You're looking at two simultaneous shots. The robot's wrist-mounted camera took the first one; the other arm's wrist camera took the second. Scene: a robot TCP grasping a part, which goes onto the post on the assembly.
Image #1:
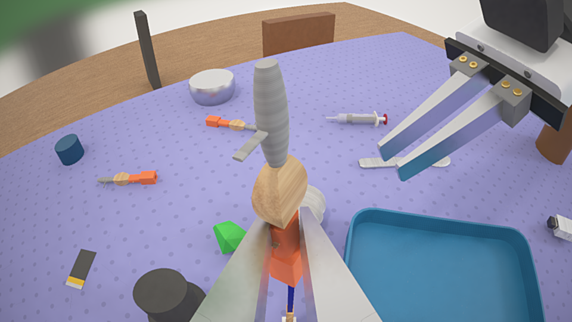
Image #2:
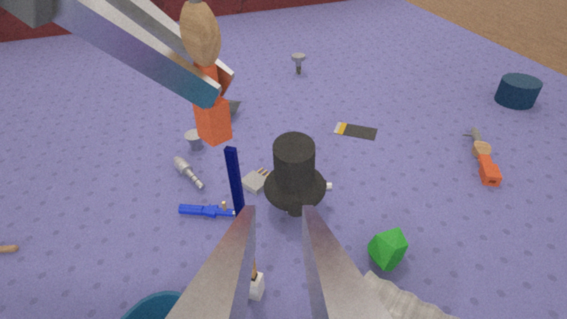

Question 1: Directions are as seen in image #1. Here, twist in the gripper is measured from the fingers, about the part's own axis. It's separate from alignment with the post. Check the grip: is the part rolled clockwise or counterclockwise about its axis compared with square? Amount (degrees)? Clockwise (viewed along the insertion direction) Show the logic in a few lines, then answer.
Across its lower end, its midline runs from x=278, y=263 to x=302, y=274
Square in the fingers, that would run from x=276, y=269 to x=304, y=268
So it's rolled about 29° clockwise
So: 29 degrees clockwise
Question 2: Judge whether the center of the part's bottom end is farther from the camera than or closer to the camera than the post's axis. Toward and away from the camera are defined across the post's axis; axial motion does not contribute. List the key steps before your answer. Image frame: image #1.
Image #1: lower end at x=290, y=269, post at x=292, y=257
Image #2: lower end at x=215, y=137, post at x=229, y=147
Let g be the gap along the axis, d the offset away from image #1's camera, and s the offset to the right in image #1
s ≈ -0.7 mm
In image #1 it looks -4.6 mm out along the axis: 0.48 g + 0.88 d + 0.01 s = -4.6
In image #2 it looks 5.7 mm out along the axis: 0.8 g - 0.33 d - 0.5 s = 5.7
Solving: g = 3.7 mm, d = -7.2 mm
So: Closer
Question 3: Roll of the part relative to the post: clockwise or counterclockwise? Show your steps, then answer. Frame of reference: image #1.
Across its lower end, its midline runs from x=278, y=263 to x=302, y=274
Matched to the post, that would run from x=276, y=269 to x=304, y=268
So it's rolled about 29° clockwise
So: Clockwise
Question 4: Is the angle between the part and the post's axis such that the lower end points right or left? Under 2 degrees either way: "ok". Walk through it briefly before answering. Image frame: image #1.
Lower end at x=290, y=269
50 mm back along its center line: x=279, y=181
If it were straight, that would be at x=292, y=181
The difference has a component of 13.3 px left
At about 3.92 px/mm, that's 13.3 / 3.92 = 3.4 mm
Its rear end leans asin(3.4 / 50) = 4° that way, so its lower end points right
So: Right
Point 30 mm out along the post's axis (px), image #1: x=294, y=214
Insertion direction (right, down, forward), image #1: [0.00, 0.74, 0.67]
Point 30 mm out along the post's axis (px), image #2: x=219, y=87
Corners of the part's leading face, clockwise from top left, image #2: x=197, y=136, x=217, y=127, x=233, y=138, x=212, y=147
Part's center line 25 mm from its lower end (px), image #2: x=207, y=85
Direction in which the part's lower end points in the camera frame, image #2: [0.02, 0.82, 0.57]
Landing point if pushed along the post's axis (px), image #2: x=216, y=143
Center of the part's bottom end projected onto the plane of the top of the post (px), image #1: x=290, y=273
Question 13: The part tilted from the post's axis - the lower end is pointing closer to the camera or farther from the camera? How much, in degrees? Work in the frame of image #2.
3 degrees closer
